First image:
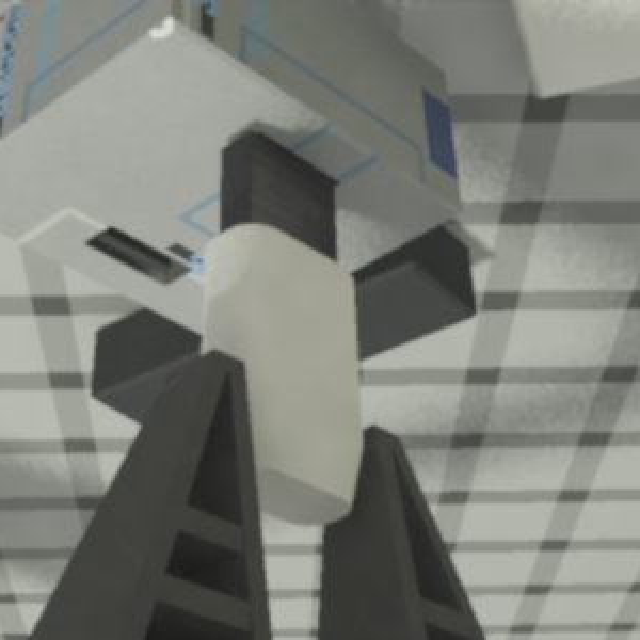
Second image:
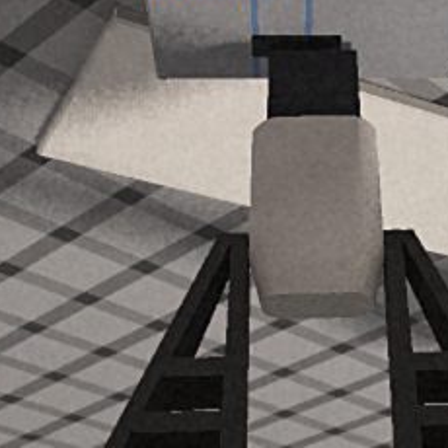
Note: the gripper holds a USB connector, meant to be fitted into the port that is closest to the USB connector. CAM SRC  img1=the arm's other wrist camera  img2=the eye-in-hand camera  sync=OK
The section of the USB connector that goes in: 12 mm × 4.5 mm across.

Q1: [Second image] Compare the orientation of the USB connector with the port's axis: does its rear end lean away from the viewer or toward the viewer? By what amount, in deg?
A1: 0°
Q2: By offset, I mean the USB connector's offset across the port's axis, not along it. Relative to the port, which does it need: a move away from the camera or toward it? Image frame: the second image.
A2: toward
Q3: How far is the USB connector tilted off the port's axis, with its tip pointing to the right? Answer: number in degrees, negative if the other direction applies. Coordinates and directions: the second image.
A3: 0
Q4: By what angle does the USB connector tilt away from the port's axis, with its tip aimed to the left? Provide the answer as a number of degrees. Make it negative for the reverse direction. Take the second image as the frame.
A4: 0
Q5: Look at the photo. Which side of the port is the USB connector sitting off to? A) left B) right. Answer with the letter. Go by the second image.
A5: B
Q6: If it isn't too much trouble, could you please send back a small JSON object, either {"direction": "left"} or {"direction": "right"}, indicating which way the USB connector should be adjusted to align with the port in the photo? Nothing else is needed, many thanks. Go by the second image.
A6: {"direction": "left"}
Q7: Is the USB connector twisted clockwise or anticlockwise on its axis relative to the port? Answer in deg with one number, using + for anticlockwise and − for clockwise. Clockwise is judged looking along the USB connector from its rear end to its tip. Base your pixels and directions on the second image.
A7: 1
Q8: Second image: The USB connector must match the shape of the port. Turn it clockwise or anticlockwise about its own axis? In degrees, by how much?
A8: 1° clockwise
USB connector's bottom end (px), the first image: (278, 163)
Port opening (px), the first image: (284, 167)
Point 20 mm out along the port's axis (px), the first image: (288, 338)
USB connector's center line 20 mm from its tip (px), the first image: (281, 337)
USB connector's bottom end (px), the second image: (312, 59)
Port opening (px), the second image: (296, 46)
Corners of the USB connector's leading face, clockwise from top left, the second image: (268, 49), (357, 48), (356, 68), (269, 70)
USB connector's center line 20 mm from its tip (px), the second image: (315, 187)
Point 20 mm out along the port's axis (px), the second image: (297, 172)
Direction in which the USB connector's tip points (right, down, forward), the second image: [-0.03, -0.73, 0.68]
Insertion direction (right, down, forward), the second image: [-0.03, -0.73, 0.68]
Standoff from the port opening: 1 mm
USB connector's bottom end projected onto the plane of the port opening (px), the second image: (312, 51)
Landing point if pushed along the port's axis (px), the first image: (278, 153)
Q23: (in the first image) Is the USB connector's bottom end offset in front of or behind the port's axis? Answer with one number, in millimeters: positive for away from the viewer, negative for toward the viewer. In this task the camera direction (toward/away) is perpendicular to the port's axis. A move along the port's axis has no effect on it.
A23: -2
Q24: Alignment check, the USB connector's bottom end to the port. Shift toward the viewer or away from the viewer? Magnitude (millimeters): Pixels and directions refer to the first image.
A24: 2 mm away
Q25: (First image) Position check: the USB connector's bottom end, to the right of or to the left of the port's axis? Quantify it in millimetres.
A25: 1 mm left
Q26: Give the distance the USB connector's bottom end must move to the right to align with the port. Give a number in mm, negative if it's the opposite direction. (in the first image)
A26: 1
